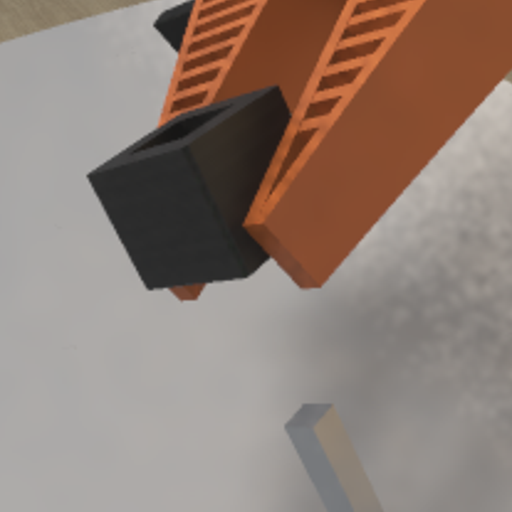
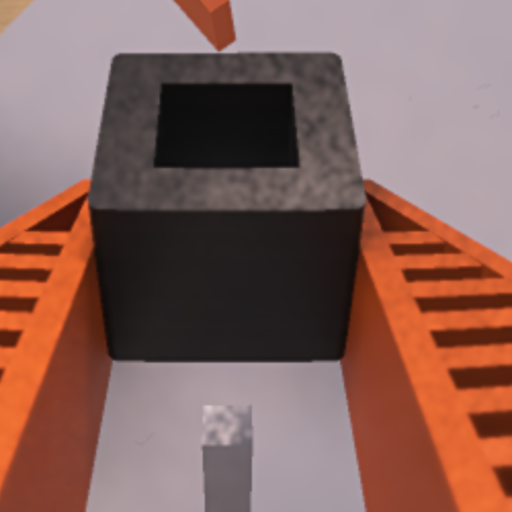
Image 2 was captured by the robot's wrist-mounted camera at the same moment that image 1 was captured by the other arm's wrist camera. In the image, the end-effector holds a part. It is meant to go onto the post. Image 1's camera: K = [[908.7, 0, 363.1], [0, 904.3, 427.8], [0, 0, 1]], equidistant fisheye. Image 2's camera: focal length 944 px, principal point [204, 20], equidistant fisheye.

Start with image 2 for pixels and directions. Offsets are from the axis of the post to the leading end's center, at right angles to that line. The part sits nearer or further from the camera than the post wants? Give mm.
Nearer, 2.3 mm.
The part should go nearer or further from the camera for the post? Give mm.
Further, 2.3 mm.
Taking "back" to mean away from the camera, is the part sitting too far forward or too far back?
too far forward
